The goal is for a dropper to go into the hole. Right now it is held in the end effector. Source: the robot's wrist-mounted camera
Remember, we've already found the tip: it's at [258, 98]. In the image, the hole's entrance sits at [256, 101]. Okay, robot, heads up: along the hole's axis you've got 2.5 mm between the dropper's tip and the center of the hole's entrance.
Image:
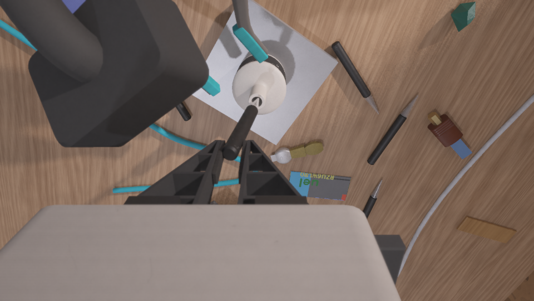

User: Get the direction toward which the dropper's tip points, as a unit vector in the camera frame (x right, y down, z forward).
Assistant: [0.14, -0.47, 0.87]

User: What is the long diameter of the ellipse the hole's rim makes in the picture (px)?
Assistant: 11 px

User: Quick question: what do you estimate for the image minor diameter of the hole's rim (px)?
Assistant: 10 px

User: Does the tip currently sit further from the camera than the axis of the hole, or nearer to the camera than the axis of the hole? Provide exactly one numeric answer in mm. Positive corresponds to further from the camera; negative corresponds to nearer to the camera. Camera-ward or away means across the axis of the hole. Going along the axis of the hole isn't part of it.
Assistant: -3.3

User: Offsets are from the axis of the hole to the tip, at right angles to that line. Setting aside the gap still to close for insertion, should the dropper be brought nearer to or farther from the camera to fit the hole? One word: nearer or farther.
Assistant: farther

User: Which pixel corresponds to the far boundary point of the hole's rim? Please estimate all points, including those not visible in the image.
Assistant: [255, 107]

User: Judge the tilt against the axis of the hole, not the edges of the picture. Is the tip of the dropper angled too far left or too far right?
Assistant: Too far right

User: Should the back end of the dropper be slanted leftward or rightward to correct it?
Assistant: It should be slanted rightward.

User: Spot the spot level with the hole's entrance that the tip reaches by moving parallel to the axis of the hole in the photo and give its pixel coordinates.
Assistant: [258, 97]

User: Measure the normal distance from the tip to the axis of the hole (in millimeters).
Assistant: 3.4 mm
